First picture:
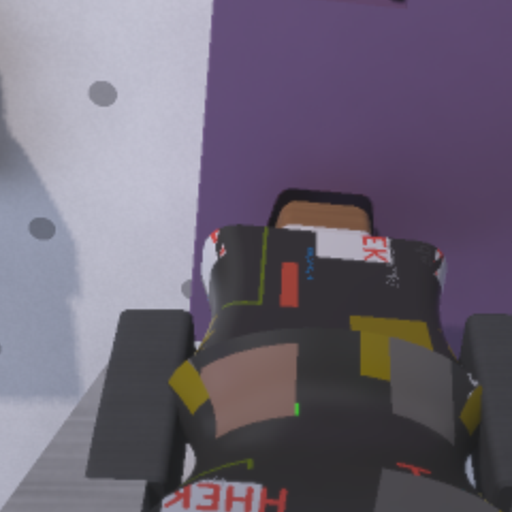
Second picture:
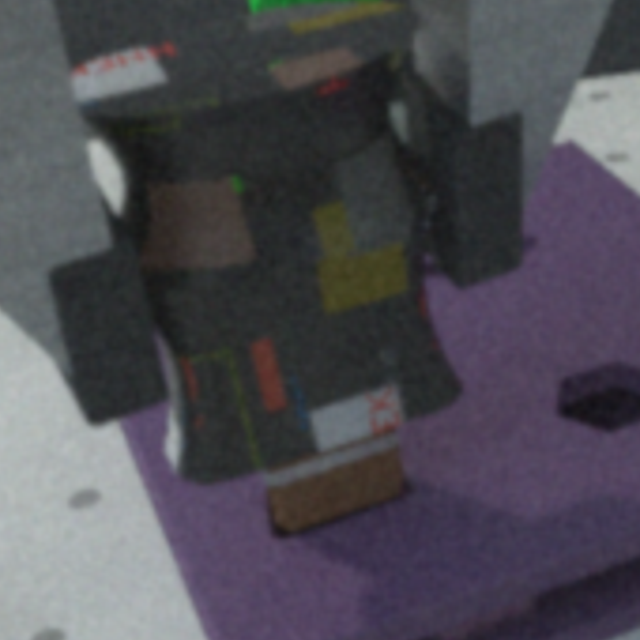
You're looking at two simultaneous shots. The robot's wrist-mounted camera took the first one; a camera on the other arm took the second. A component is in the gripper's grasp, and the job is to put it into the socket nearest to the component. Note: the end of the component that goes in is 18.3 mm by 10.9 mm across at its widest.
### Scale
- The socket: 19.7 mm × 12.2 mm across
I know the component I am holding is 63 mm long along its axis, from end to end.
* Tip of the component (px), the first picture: (322, 227)
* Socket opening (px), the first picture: (322, 223)
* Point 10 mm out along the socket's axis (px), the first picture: (323, 257)
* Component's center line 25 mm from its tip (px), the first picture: (325, 322)
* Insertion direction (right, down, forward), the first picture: [-0.01, -0.37, 0.93]
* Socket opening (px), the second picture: (333, 492)
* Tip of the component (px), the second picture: (334, 493)
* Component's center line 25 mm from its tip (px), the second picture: (300, 339)
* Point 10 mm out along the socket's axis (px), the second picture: (319, 434)
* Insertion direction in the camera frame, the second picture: [0.10, 0.80, 0.60]
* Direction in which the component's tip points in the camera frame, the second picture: [0.09, 0.80, 0.59]
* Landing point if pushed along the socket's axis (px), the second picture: (334, 495)
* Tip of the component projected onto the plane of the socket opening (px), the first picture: (322, 226)

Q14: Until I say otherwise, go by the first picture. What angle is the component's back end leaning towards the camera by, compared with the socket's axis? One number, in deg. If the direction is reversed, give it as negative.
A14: 0
